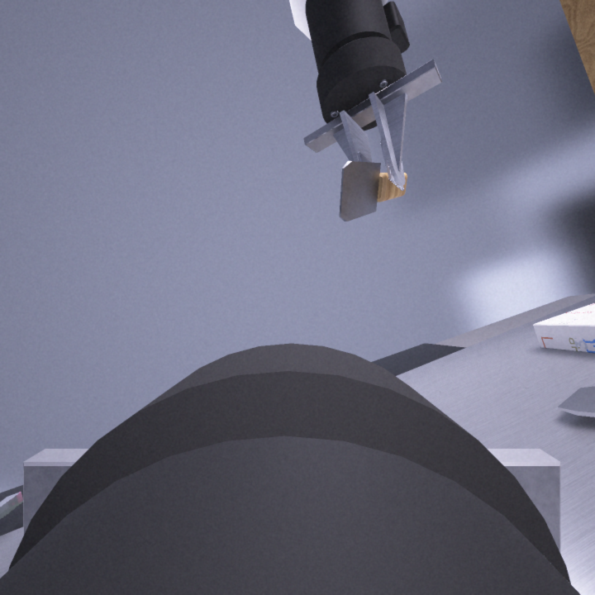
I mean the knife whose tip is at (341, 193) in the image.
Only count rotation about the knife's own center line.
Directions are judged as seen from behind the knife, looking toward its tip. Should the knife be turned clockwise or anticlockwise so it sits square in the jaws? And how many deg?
26° clockwise

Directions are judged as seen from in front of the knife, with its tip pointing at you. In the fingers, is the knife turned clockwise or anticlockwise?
clockwise
